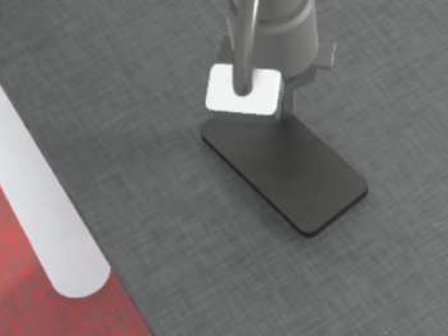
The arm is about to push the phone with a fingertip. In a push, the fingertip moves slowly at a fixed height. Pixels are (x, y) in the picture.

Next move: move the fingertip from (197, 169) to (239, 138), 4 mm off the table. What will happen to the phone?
It slides, and turns clockwise by about 20° (seen from above).
